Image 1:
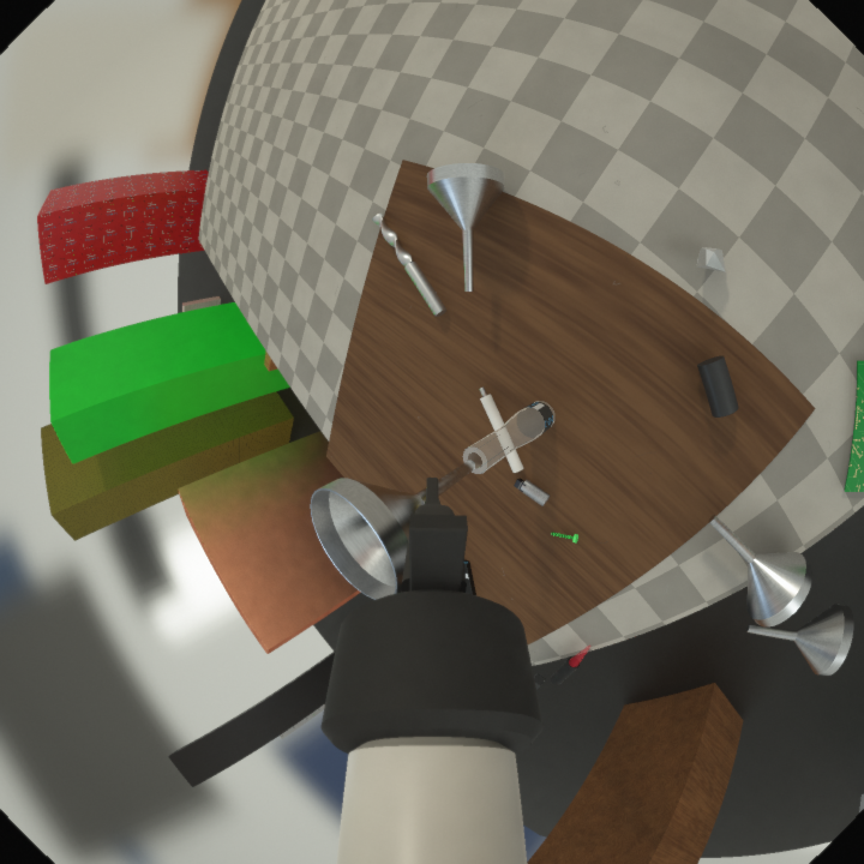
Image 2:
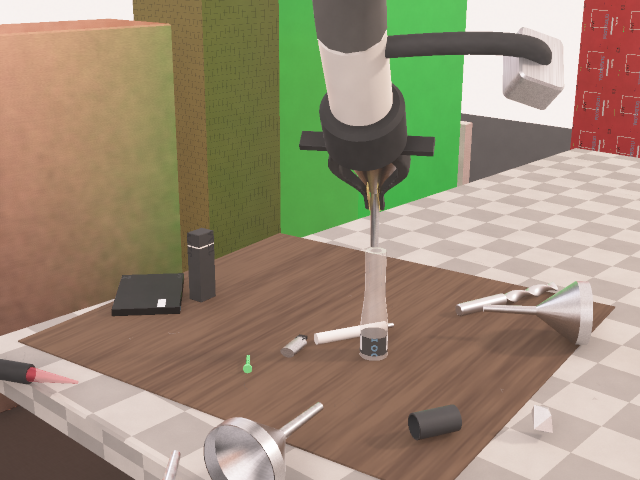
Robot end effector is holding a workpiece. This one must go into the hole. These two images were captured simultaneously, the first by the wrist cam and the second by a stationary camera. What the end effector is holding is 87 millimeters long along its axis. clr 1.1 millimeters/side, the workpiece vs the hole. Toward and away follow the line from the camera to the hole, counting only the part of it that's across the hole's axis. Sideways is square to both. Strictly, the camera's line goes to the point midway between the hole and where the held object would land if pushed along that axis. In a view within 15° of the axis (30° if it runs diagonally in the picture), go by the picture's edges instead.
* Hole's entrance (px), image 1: x=474, y=460
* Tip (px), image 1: x=470, y=464
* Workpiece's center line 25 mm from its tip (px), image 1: x=443, y=484
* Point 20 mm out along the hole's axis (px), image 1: x=453, y=474
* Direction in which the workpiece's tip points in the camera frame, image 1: [0.64, -0.33, 0.70]
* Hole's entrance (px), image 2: x=376, y=250
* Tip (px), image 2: x=374, y=246
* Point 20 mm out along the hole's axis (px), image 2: x=376, y=226
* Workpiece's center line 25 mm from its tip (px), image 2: x=374, y=216
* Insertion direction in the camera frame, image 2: [-0.01, 0.95, 0.30]
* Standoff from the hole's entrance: 3.3 mm
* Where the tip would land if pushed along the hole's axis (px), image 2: x=374, y=250
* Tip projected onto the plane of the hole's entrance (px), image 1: x=474, y=462
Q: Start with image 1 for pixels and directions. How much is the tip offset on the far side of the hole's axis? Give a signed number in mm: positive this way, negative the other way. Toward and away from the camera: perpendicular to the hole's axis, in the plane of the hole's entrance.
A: 1.3
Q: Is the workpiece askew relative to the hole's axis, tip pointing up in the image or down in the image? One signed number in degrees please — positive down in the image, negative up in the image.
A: -1
